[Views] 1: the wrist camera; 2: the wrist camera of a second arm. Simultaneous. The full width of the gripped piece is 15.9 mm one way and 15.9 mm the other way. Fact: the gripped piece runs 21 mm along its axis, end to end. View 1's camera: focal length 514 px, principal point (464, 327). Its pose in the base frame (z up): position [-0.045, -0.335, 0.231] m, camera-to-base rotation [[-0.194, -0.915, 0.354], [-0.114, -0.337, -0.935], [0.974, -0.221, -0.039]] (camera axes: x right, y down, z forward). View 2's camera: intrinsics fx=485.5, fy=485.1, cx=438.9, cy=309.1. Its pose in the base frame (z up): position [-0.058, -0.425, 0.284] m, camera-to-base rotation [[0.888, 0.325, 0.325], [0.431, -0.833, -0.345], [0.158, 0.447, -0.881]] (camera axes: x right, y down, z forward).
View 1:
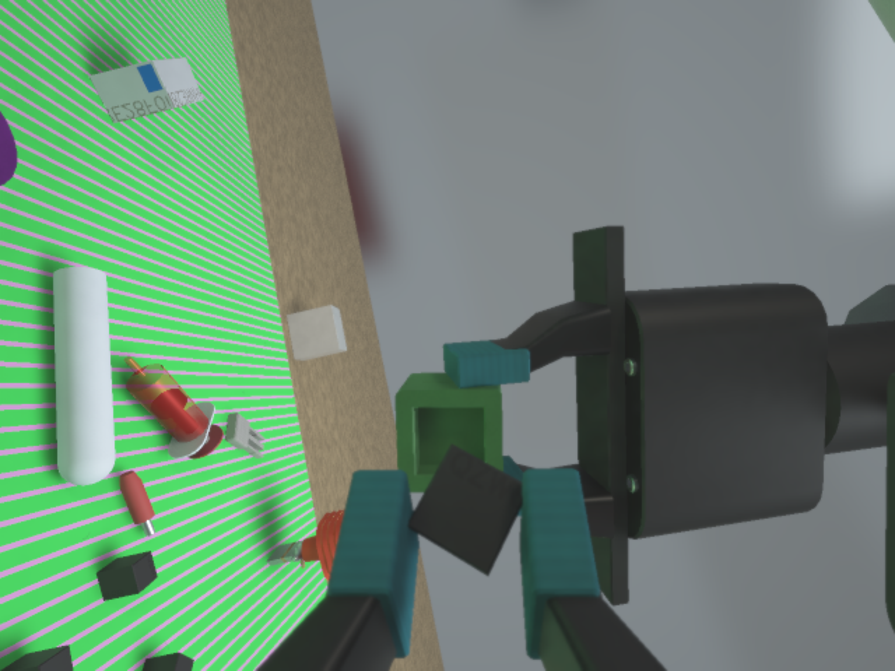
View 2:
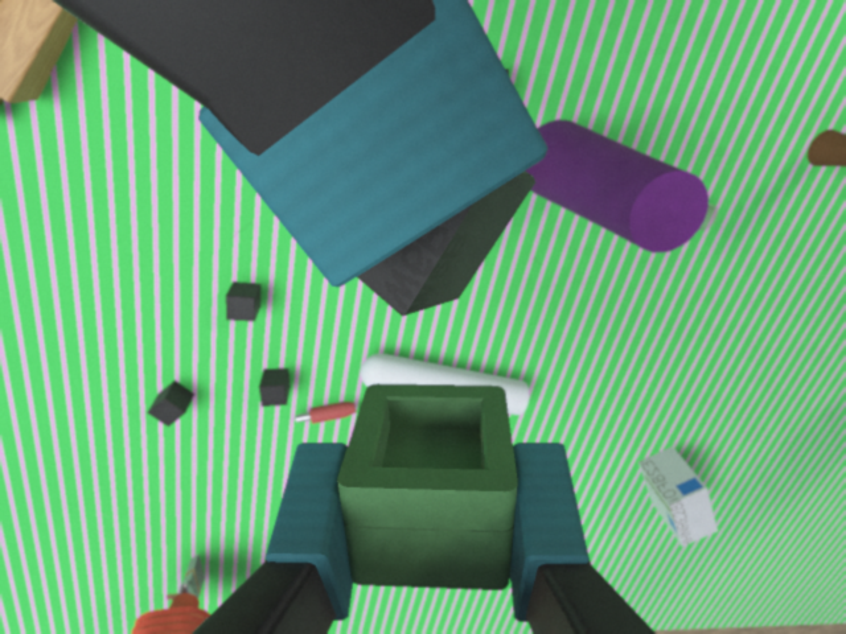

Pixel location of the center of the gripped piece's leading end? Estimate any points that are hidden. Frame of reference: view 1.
(473, 516)
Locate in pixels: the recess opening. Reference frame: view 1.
(449, 441)
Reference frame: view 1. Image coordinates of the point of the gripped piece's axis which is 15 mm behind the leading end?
(470, 509)
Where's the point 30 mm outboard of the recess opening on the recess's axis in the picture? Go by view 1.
(439, 488)
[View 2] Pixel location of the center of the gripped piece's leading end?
(391, 274)
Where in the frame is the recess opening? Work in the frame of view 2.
(431, 429)
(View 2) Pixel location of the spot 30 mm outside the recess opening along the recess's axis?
(428, 276)
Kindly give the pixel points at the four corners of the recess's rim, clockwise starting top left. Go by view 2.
(388, 397), (481, 399), (485, 467), (372, 464)
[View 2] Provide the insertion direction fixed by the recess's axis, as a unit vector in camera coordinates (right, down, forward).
[0.01, 0.90, 0.43]
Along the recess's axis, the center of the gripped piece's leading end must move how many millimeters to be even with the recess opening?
33.0 mm
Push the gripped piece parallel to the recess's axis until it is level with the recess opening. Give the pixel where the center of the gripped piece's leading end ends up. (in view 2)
(401, 455)
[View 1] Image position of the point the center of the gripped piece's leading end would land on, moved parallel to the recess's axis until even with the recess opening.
(475, 458)
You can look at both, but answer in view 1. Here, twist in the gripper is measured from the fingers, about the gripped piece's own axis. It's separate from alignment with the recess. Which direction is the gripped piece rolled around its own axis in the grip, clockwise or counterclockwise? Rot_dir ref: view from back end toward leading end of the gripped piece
clockwise
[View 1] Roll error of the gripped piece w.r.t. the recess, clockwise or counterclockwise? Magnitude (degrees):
28.7 deg clockwise
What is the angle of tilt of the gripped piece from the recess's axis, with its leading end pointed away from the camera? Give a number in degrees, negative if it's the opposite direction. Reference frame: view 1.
30.3
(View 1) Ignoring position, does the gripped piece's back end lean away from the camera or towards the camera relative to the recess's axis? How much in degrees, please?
30.3 deg towards
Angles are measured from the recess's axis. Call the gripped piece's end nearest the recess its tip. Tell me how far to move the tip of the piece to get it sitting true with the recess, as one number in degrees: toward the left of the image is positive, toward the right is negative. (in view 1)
4.4°
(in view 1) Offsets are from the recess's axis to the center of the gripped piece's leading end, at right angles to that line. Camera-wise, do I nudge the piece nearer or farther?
nearer
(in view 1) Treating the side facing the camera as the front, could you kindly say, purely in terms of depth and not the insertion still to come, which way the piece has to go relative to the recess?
Toward the front
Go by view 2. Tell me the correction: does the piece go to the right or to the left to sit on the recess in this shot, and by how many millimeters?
To the right, 5.5 millimeters
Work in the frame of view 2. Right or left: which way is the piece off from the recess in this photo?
It's off to the left.
